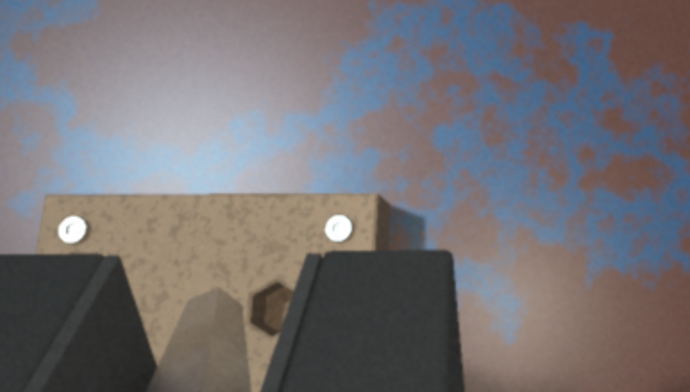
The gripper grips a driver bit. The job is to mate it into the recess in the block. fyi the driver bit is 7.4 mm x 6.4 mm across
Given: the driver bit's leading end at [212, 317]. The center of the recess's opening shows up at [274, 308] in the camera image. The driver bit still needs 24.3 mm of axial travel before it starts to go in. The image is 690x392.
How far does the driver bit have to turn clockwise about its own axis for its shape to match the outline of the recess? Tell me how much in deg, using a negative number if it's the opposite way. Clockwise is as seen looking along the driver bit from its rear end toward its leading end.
-7

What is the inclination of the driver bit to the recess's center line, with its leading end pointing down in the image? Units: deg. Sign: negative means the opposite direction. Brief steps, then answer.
Leading end at [212, 317]
30 mm back along its center line: [206, 353]
If it were straight, that would be at [111, 319]
The difference has a component of 35.2 px down in the image
At about 11.41 px/mm, that's 35.2 / 11.41 = 3.1 mm
Its rear end leans asin(3.1 / 30) = 6° that way, so its leading end points up in the image
So: -6

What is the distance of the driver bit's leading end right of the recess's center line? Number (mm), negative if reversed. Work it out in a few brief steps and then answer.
Leading end at [212, 317], recess at [274, 308]
Gap along the axis ≈ 24.3 mm
Pushed straight in, it lands at [262, 316]
Its miss has a component of 10.6 px left
Scale that way ≈ 6.8 px/mm
Offset = 10.6 / 6.8 = 1.6 mm
So: -1.6

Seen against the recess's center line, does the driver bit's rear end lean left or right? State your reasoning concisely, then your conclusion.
Leading end at [212, 317]
30 mm back along its center line: [206, 353]
If it were straight, that would be at [111, 319]
The difference has a component of 93.6 px right
At about 11.03 px/mm, that's 93.6 / 11.03 = 8.5 mm
Its rear end leans asin(8.5 / 30) = 16° that way, so its leading end points left
So: Right

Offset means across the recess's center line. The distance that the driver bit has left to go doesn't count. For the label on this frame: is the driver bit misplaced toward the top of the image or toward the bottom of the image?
Bottom

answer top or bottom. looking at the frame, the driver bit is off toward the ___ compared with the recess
bottom
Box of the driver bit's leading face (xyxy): [186, 292, 237, 342]
